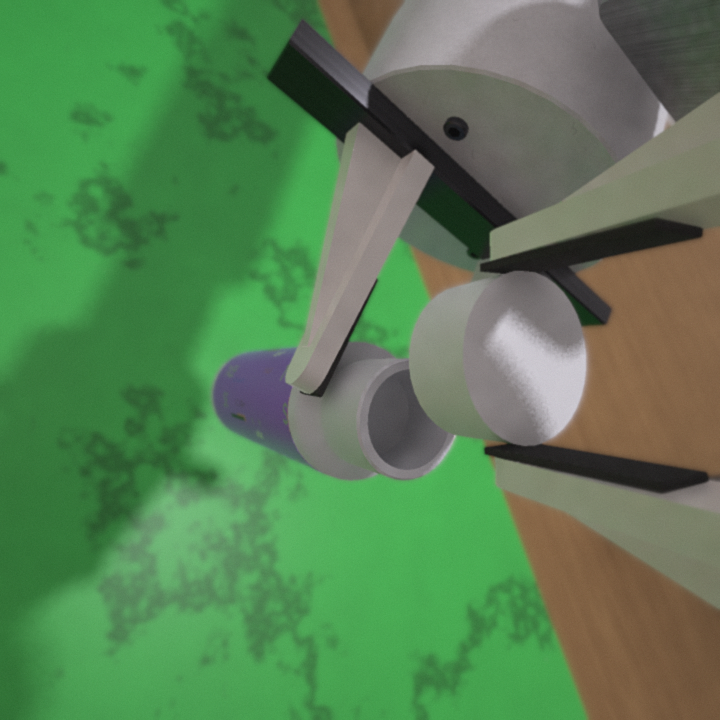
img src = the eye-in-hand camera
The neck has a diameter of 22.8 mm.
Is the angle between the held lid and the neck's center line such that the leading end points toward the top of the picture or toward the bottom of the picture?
Down

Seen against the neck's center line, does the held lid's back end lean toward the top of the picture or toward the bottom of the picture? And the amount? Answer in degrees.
Up, 1.5 degrees

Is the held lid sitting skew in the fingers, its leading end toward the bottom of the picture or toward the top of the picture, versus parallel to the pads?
Down

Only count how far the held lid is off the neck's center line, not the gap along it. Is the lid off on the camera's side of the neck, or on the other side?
the other side

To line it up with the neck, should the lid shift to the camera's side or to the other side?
the camera's side

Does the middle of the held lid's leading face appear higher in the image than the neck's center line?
Yes

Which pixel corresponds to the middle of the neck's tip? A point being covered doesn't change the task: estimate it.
(411, 419)

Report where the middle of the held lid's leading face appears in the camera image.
(470, 361)

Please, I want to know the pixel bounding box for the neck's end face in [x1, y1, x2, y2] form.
[360, 360, 456, 478]

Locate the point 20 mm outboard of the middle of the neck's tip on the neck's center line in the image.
(488, 431)

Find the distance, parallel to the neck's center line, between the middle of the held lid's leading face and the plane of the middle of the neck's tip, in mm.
8.9 mm

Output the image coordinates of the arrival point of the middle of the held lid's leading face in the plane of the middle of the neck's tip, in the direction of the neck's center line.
(438, 361)

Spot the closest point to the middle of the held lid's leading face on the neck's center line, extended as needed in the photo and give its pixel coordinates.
(441, 424)

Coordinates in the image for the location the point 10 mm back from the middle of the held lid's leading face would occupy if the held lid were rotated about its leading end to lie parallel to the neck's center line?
(513, 360)

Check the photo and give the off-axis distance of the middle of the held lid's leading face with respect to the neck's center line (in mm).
12.5 mm
